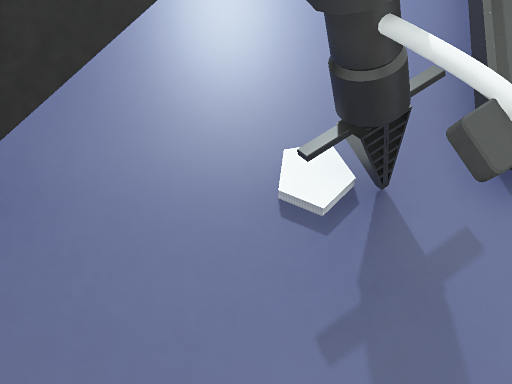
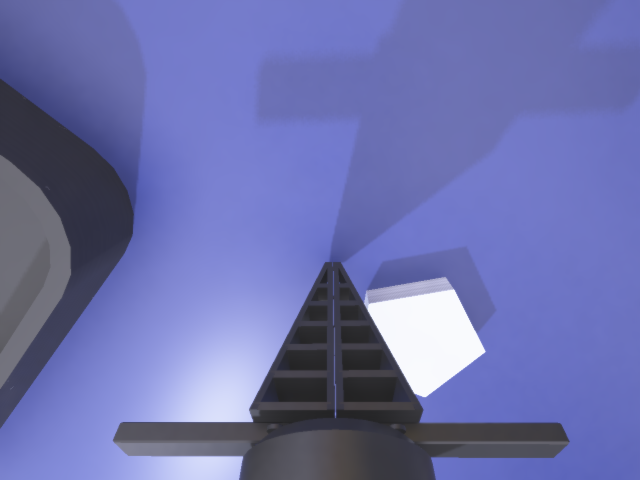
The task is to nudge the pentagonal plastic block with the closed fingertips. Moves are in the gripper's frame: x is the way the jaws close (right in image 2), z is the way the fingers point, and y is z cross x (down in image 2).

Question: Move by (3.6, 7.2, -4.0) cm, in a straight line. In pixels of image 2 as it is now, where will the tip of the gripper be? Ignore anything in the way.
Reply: (404, 420)

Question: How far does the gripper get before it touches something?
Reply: About 2.4 cm
